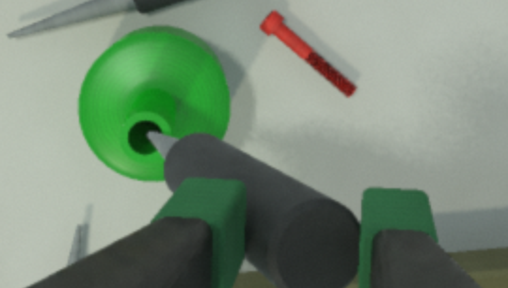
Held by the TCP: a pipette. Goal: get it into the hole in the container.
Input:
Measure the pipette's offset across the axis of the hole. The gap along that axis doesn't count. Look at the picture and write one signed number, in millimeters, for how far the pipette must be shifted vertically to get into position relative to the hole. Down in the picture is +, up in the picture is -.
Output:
+2.1 mm
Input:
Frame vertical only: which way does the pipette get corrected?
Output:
Toward the bottom
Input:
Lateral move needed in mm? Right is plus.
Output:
-1.9 mm
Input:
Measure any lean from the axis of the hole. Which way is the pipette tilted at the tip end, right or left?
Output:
Left
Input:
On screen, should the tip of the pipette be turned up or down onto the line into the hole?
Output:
up
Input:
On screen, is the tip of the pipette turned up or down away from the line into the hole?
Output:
down
